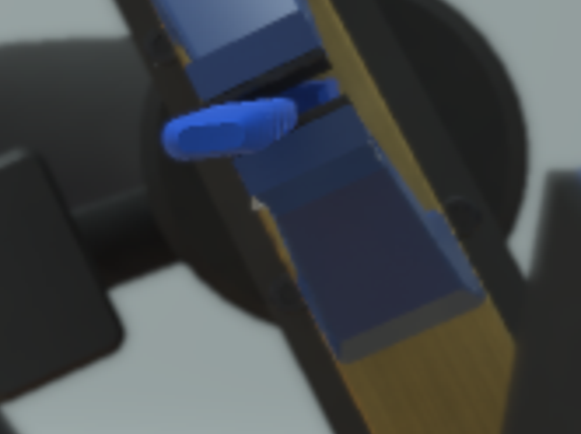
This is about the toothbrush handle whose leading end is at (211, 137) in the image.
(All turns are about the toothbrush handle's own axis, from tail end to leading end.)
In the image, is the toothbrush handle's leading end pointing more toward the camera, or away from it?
toward
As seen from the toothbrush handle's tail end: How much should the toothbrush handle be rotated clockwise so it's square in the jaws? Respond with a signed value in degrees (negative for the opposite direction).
19
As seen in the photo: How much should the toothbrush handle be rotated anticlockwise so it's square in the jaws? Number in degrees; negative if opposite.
19
